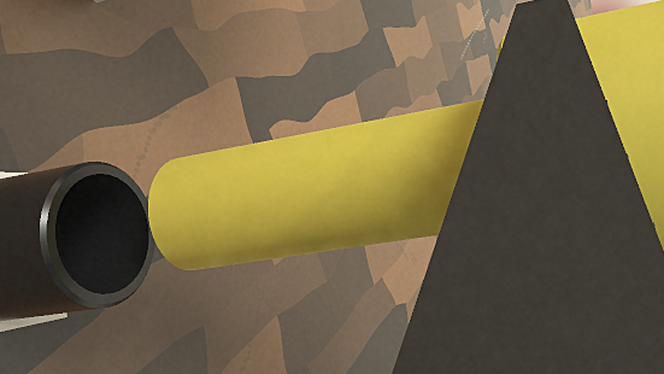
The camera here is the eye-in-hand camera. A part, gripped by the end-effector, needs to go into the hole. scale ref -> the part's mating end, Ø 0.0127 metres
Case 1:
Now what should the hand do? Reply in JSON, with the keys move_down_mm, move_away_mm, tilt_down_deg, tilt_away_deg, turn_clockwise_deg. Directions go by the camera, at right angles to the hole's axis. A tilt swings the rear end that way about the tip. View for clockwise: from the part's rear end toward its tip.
{"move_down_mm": 0.7, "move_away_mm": -5.1, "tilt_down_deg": 0, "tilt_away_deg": 0, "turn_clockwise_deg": 0}
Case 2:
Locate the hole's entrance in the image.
[106, 233]
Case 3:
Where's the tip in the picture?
[188, 213]
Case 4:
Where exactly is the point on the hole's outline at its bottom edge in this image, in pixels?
[114, 292]
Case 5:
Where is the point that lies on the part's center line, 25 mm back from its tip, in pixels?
[395, 178]
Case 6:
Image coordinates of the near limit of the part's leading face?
[148, 219]
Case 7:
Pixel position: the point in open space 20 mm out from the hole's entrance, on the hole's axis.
[271, 206]
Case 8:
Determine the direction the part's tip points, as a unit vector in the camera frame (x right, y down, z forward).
[-0.96, 0.17, 0.24]
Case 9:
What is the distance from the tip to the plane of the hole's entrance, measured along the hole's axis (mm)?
7
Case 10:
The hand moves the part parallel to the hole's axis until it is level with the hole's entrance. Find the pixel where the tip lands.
[139, 221]
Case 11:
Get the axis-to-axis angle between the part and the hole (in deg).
0
